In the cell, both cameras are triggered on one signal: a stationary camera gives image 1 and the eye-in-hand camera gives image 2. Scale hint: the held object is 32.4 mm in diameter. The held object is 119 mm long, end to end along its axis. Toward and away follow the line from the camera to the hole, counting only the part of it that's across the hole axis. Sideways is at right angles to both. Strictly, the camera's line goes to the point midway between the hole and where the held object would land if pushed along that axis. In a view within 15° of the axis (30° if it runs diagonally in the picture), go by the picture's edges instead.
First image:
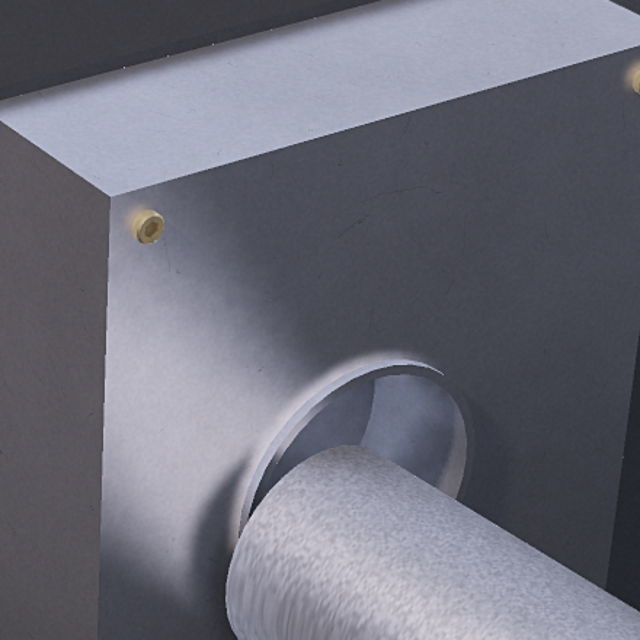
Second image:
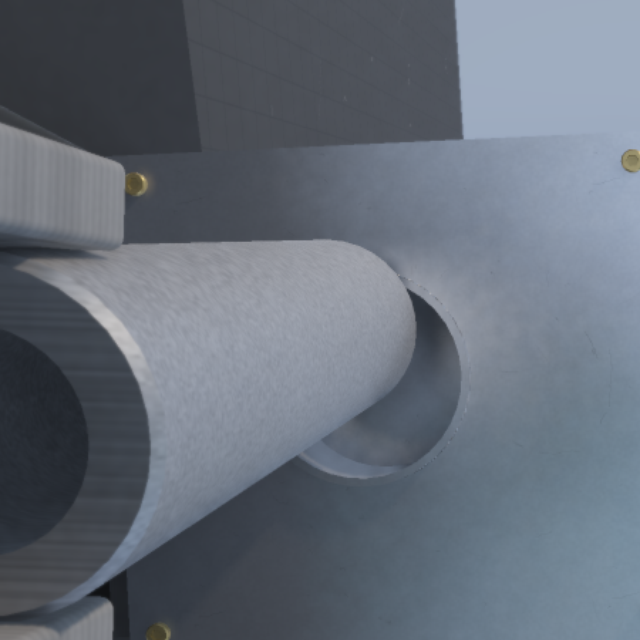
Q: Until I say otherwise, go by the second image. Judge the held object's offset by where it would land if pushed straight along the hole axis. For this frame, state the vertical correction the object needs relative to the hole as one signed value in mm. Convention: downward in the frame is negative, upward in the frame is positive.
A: -9 mm

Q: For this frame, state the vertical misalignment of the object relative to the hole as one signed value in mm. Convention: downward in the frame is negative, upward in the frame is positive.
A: +9 mm

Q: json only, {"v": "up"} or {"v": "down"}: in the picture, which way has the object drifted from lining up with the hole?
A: {"v": "up"}

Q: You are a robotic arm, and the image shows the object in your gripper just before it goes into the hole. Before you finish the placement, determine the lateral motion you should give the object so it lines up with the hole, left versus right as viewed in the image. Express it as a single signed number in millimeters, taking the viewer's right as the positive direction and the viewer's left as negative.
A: +6 mm

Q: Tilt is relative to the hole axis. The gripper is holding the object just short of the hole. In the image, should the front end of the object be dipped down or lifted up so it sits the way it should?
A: down

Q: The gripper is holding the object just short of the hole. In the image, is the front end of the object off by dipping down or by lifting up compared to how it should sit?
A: up

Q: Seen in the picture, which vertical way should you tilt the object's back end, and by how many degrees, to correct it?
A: Up, 5°
